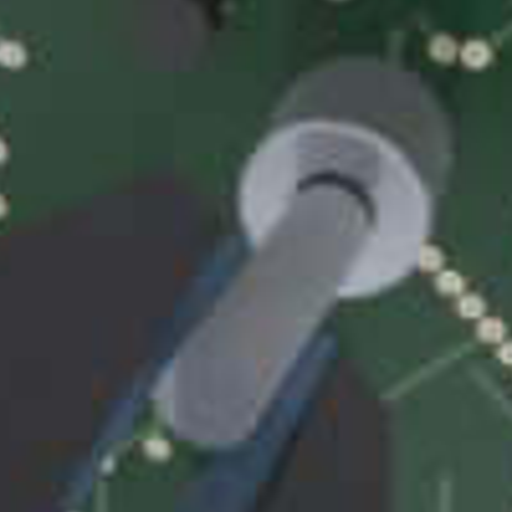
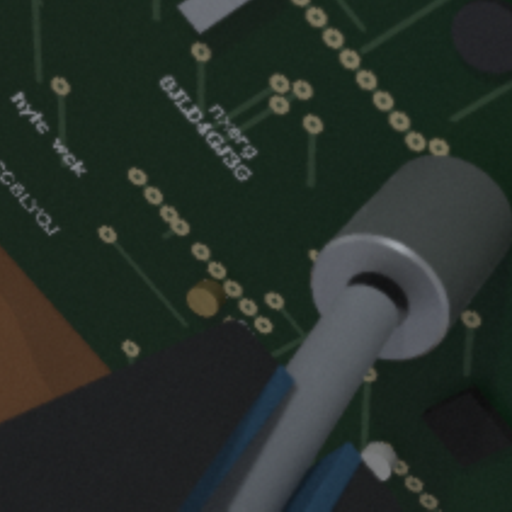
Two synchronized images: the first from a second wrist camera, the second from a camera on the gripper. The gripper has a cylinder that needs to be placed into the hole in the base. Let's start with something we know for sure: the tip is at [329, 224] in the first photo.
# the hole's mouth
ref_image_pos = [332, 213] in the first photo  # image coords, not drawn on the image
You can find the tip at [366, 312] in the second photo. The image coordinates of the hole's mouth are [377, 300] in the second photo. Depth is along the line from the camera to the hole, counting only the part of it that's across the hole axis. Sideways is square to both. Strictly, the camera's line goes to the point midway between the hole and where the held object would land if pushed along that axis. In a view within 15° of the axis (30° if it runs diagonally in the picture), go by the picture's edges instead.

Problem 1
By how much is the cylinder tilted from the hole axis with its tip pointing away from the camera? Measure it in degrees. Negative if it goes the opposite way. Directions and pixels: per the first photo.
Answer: 1.2
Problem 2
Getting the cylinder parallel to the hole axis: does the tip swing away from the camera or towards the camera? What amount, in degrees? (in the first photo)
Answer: Towards, 1.2°
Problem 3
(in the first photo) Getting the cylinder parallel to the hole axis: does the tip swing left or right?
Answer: Left
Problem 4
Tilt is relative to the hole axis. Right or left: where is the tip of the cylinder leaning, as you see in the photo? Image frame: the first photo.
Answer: right
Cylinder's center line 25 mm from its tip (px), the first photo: [221, 379]
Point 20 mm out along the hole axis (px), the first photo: [276, 348]
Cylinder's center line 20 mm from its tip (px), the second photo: [244, 495]
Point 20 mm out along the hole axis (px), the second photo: [238, 465]
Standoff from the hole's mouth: 1.7 mm
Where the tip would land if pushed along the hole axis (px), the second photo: [376, 300]
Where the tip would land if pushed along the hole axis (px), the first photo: [333, 214]
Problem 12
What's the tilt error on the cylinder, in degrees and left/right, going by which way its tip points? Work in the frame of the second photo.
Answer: 5.4° left
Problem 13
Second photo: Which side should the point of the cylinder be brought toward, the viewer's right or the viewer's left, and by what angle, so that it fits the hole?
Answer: The viewer's right, 5.4°
